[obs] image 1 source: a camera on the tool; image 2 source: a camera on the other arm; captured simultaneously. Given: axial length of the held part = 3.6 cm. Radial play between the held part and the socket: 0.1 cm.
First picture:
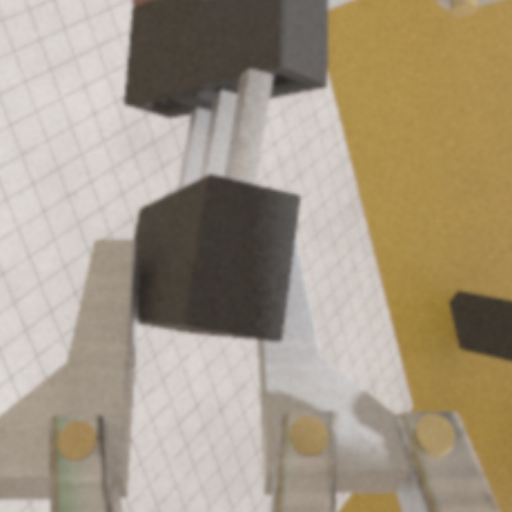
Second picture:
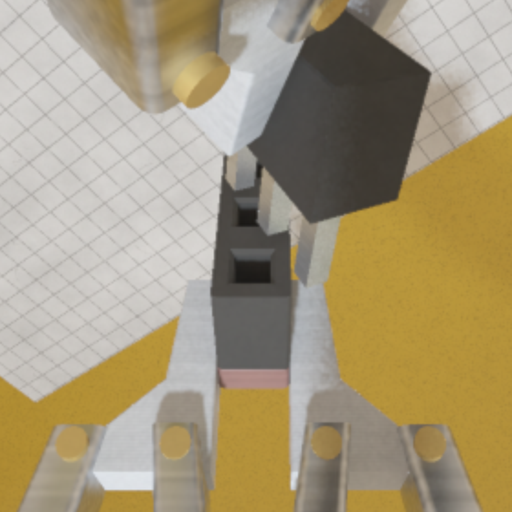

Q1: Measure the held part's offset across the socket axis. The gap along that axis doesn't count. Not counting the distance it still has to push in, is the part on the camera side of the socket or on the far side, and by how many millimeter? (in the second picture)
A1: On the camera side, 4.9 mm.
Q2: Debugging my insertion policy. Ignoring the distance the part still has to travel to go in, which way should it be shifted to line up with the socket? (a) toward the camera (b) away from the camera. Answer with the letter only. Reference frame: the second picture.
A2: b
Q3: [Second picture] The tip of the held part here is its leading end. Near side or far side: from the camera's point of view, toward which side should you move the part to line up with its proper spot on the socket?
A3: Far side
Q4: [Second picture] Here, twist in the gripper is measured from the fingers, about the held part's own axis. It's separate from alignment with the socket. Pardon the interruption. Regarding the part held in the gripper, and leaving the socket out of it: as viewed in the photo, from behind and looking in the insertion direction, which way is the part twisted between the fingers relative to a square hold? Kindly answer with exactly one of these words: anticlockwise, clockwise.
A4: clockwise
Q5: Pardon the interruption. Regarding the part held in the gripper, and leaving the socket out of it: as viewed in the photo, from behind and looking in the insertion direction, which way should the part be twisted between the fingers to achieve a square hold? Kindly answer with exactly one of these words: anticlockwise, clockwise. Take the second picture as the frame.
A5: anticlockwise
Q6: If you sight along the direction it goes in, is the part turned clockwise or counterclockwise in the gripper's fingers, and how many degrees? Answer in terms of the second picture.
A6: Clockwise, 20 degrees
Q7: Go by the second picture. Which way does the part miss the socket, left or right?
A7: right
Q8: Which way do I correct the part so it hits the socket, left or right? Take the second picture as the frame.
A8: left
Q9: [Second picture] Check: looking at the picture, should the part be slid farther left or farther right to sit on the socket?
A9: Farther left
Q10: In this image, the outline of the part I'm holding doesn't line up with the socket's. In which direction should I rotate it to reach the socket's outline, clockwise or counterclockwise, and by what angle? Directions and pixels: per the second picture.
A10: Clockwise, 28°.
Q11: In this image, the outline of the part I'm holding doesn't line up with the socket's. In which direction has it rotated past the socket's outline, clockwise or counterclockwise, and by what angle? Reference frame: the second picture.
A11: Counterclockwise, 28°.
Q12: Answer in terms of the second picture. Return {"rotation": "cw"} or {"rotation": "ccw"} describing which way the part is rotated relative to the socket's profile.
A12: {"rotation": "ccw"}
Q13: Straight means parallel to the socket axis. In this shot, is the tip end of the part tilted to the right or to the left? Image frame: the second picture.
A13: It's tilted to the left.
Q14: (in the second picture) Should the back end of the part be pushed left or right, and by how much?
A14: Left, 6°
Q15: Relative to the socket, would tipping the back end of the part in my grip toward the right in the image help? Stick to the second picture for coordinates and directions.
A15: No
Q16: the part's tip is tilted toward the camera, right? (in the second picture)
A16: yes
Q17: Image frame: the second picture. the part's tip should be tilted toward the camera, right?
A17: no
